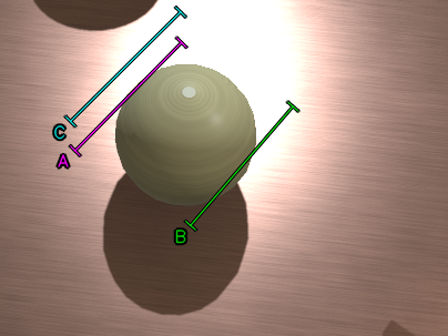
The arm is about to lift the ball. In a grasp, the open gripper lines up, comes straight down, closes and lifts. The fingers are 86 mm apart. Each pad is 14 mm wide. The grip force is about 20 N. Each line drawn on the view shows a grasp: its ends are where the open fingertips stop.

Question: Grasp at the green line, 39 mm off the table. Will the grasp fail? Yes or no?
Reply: Yes
